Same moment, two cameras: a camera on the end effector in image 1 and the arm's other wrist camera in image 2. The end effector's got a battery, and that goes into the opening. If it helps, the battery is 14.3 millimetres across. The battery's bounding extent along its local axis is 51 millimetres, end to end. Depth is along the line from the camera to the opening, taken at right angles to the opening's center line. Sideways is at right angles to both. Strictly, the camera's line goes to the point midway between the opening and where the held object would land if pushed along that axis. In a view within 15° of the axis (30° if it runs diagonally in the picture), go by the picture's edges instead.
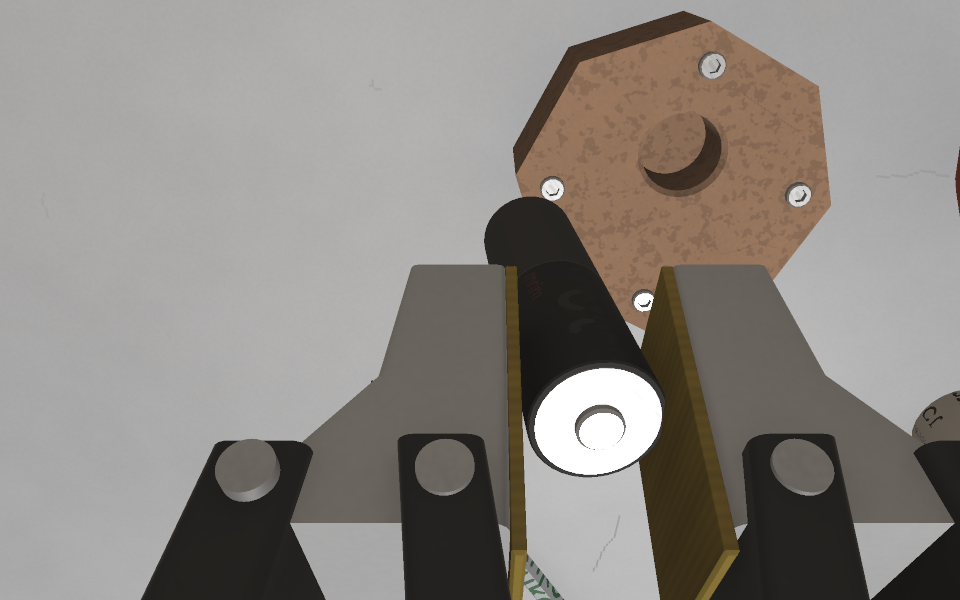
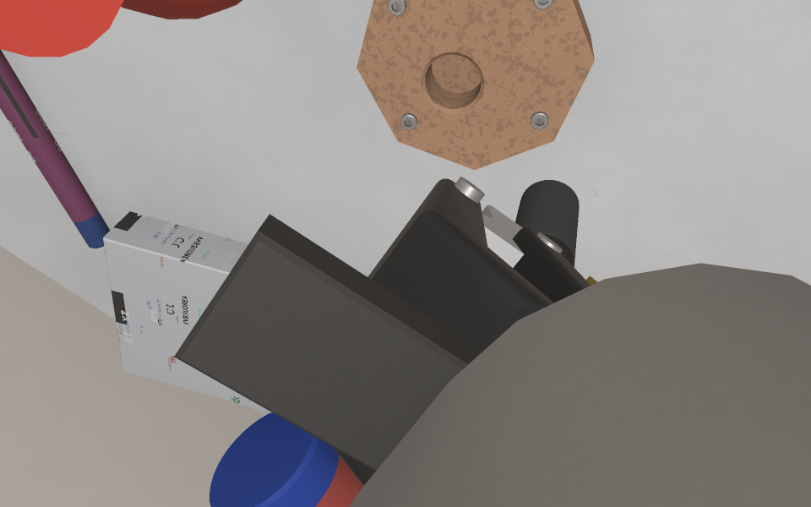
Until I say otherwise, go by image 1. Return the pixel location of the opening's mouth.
[682, 153]

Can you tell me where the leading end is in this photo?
[528, 238]

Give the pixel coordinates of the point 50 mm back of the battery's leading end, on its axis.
[598, 423]

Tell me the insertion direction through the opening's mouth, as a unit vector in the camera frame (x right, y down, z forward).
[0.00, -0.44, 0.90]

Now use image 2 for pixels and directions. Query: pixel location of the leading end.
[549, 205]

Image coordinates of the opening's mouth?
[452, 83]

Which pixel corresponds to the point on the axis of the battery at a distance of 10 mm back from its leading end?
[546, 225]

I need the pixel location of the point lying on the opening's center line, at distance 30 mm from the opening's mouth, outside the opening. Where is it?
[436, 129]

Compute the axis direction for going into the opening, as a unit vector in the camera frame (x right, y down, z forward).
[0.18, -0.59, 0.79]

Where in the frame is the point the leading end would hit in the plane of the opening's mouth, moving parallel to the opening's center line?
[550, 140]

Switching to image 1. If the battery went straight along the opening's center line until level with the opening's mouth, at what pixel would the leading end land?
[520, 173]

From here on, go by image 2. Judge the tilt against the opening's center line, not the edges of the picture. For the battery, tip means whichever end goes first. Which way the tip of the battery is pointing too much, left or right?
It points too much to the right.

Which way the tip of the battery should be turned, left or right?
It should be turned to the left.

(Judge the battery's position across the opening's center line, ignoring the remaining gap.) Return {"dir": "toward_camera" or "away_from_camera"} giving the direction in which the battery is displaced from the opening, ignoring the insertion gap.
{"dir": "away_from_camera"}

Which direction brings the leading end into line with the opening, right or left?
left

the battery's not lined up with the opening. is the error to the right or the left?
to the right

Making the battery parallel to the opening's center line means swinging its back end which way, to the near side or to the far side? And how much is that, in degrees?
far side, 3°

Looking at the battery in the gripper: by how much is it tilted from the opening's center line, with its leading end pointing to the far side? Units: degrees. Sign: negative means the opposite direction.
3
